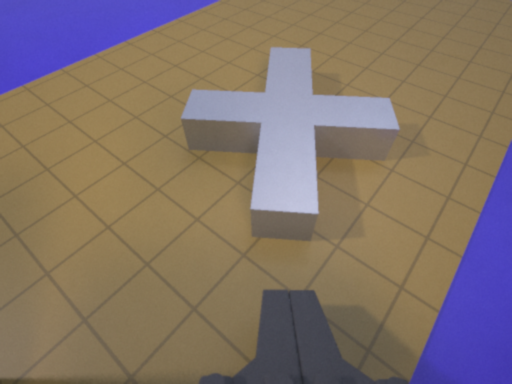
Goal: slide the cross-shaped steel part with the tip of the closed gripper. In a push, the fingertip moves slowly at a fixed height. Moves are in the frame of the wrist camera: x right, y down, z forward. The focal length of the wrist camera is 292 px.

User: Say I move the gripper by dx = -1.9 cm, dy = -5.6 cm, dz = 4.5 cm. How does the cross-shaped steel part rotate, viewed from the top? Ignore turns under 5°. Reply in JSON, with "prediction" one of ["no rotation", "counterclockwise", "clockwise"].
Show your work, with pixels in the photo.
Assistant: The push goes from (288, 311) to (241, 167).
In the photo, it goes mostly up.
The center of mass is at (286, 124).
The push's line passes left of the center of mass.
Pushing up, left of the center of mass, turns it clockwise.
Answer: {"prediction": "clockwise"}

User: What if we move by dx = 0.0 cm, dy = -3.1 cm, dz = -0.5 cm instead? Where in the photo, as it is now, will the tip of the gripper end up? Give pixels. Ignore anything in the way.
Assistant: (289, 229)

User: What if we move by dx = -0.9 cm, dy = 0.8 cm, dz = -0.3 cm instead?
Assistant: (262, 338)

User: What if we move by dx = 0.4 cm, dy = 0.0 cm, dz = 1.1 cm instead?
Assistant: (294, 300)

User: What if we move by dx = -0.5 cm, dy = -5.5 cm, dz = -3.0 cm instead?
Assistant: (280, 149)

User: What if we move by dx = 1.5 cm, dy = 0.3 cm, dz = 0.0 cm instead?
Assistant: (329, 320)

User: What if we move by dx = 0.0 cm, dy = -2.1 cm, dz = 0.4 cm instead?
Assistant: (286, 252)
